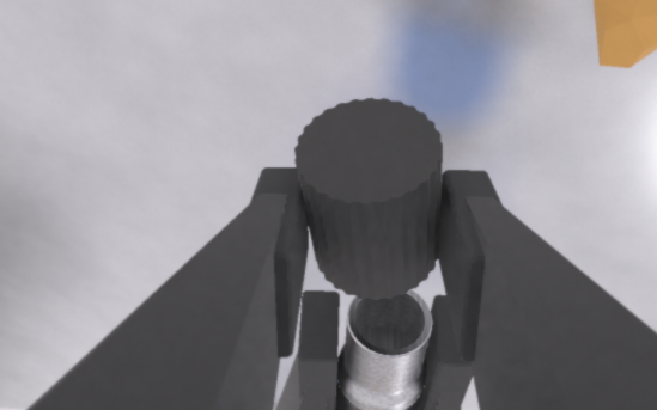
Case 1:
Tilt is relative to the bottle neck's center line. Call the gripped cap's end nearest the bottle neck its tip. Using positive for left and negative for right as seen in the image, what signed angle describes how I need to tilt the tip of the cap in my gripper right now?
7°
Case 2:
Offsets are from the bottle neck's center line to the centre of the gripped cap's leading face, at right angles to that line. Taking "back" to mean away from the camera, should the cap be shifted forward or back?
forward
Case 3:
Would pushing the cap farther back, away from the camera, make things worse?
Yes
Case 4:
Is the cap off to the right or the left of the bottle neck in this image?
The left
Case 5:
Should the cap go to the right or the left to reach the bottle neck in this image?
The right
